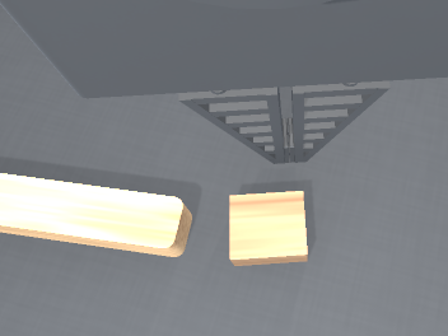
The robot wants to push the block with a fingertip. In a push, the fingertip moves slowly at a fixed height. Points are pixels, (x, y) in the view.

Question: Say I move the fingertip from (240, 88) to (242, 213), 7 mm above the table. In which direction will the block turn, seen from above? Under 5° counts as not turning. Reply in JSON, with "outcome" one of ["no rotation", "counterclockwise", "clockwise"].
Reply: {"outcome": "counterclockwise"}
